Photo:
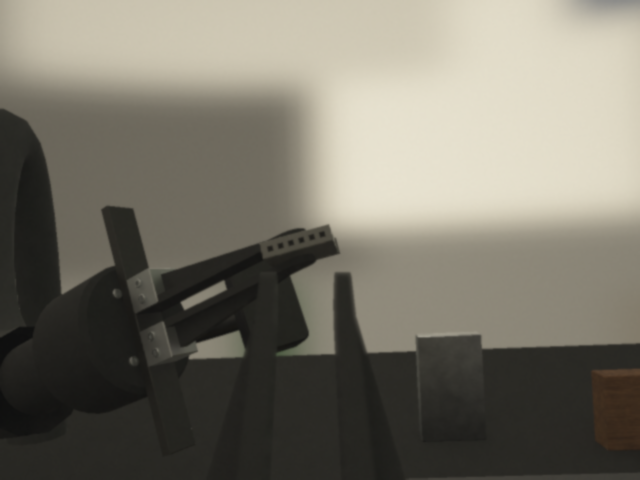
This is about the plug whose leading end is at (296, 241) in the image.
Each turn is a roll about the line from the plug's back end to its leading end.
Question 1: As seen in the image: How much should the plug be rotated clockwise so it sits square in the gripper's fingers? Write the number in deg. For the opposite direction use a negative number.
-4
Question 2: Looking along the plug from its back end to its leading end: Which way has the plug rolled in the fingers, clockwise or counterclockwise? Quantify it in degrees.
Counterclockwise, 4°
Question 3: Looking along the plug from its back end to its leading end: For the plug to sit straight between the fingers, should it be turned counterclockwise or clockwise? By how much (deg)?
Clockwise, 4°
